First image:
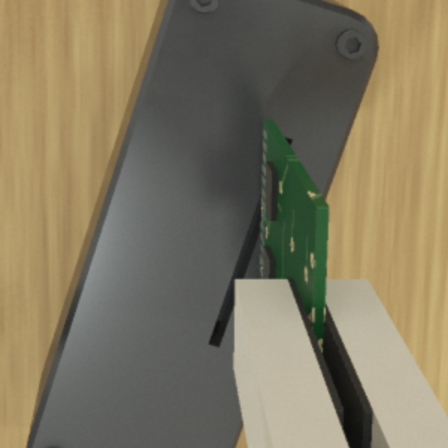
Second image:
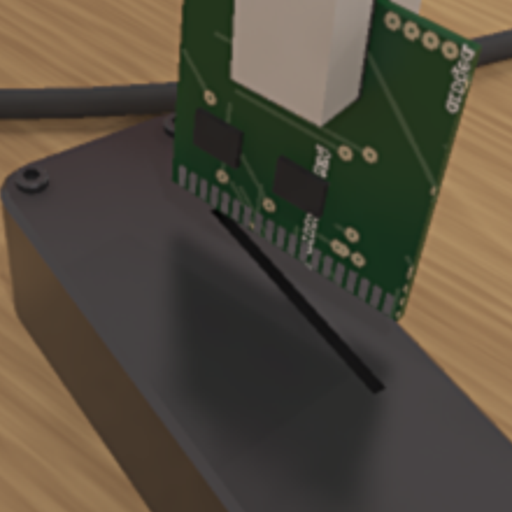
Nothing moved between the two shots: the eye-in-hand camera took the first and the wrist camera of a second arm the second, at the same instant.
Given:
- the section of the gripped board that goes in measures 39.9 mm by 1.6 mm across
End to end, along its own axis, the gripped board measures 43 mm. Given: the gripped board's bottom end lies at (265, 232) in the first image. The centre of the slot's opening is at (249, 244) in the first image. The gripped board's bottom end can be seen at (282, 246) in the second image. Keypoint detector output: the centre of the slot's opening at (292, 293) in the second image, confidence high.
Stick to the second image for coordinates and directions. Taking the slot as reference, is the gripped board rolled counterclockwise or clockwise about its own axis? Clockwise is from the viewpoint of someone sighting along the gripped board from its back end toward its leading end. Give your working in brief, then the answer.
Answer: Across its leading end, its midline runs from (175, 179) to (399, 319)
Matched to the slot, that would run from (206, 163) to (367, 340)
So it's rolled about 18° counterclockwise
Answer: counterclockwise
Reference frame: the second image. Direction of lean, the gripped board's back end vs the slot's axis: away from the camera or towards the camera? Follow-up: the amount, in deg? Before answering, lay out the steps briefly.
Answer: Leading end at (282, 246)
20 mm back along its center line: (300, 132)
If it were straight, that would be at (296, 132)
The difference has a component of 1.0 px away from the camera
At about 5.03 px/mm, that's 1.0 / 5.03 = 0.2 mm
Its back end leans asin(0.2 / 20) = 1° that way, so its leading end points towards the camera
Answer: away, 1 deg
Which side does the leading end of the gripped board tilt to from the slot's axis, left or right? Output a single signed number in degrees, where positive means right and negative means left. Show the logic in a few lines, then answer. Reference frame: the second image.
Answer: Leading end at (282, 246)
20 mm back along its center line: (300, 132)
If it were straight, that would be at (296, 132)
The difference has a component of 4.4 px right
At about 7.94 px/mm, that's 4.4 / 7.94 = 0.6 mm
Its back end leans asin(0.6 / 20) = 2° that way, so its leading end points left
Answer: -2
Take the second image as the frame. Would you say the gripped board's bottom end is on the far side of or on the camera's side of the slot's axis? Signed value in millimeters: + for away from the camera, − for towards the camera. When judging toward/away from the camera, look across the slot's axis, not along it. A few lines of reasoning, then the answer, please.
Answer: The second image: leading end at (282, 246), slot at (292, 293)
The first image: leading end at (265, 232), slot at (249, 244)
Let g be the gap along the axis, d the offset away from the second image's camera, and s the offset to the right in the second image
s ≈ -2.3 mm
In the second image it looks 6.4 mm out along the axis: 0.69 g + 0.72 d + 0.01 s = 6.4
In the first image it looks 3.1 mm across the axis (right is positive): 0.97 d + 0.26 s = 3.1
Solving: g = 5.3 mm, d = 3.8 mm
Answer: +3.8
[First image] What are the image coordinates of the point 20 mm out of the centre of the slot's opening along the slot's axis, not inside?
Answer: (264, 291)
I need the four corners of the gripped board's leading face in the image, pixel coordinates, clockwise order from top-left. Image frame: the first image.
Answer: (263, 119), (272, 119), (266, 340), (257, 340)
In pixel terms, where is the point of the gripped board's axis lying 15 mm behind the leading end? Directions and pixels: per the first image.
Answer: (280, 269)
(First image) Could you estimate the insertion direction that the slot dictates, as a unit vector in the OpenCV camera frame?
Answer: [-0.01, -0.18, 0.98]
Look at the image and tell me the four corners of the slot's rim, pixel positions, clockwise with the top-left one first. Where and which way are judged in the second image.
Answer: (209, 210), (221, 206), (386, 388), (373, 394)
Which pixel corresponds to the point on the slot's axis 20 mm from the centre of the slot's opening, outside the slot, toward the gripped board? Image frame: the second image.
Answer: (307, 186)
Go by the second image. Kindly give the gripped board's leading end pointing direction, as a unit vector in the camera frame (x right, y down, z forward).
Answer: [-0.06, 0.65, 0.76]
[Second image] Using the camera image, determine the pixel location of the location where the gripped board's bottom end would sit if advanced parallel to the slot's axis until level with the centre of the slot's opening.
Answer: (278, 272)
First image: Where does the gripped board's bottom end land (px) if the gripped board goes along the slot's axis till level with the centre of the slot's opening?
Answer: (261, 222)
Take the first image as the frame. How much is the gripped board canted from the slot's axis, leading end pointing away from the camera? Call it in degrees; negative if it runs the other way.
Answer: -1
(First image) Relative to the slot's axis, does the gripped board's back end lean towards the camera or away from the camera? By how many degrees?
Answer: away, 1 deg
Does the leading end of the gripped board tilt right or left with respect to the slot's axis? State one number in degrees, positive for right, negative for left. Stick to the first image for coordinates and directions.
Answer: -1
